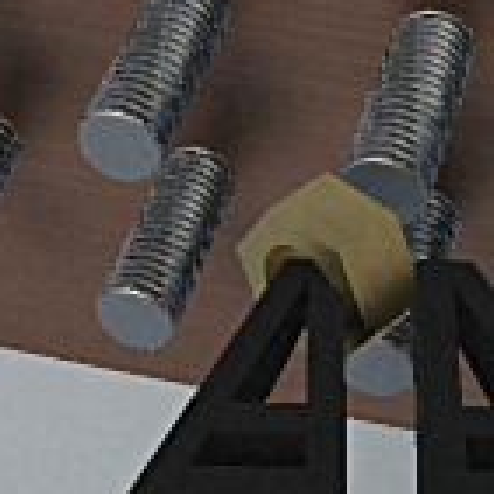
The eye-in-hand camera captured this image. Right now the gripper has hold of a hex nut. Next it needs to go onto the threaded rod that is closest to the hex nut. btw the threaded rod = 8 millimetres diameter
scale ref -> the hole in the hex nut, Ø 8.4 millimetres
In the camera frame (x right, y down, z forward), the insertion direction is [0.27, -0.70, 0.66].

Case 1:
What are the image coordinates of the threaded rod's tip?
(380, 195)

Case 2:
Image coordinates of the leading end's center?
(359, 252)

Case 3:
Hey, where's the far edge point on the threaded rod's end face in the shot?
(369, 226)

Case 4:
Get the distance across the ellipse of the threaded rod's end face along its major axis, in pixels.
92

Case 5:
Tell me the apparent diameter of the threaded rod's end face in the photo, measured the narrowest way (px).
67

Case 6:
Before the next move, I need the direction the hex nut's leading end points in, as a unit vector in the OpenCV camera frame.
[0.70, -0.49, 0.52]

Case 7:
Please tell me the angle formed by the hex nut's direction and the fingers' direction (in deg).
43.8

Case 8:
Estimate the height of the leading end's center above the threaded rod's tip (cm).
0.72

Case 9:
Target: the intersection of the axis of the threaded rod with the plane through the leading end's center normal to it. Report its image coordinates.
(359, 252)

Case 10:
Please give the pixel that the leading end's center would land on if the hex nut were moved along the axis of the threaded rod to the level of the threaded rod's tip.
(380, 194)

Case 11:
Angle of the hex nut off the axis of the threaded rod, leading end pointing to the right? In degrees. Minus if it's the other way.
28.8

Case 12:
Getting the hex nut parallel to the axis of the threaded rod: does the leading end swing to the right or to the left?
left

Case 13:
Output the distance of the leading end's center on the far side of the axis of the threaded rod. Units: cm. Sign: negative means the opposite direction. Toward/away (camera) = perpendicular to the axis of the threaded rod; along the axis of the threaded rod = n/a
-0.01

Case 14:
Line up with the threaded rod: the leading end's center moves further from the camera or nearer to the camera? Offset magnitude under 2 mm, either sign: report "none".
none
